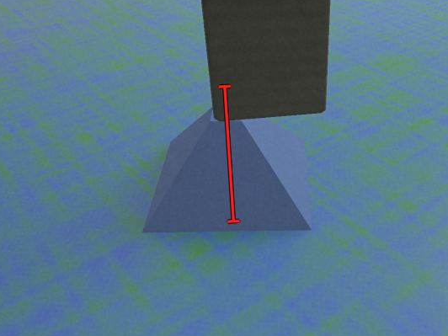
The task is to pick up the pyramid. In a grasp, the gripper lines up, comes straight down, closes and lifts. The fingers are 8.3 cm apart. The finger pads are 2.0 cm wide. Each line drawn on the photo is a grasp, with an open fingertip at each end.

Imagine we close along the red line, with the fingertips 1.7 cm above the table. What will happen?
It slips out of the fingers as they lift.
